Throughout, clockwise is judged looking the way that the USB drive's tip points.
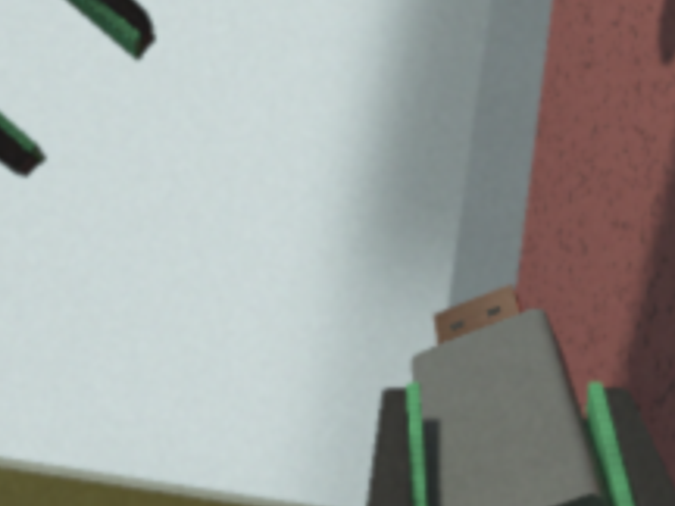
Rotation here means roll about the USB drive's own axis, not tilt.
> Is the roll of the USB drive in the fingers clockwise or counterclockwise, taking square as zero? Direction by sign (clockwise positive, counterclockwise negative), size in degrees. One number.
-23
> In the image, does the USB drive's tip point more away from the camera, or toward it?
Away
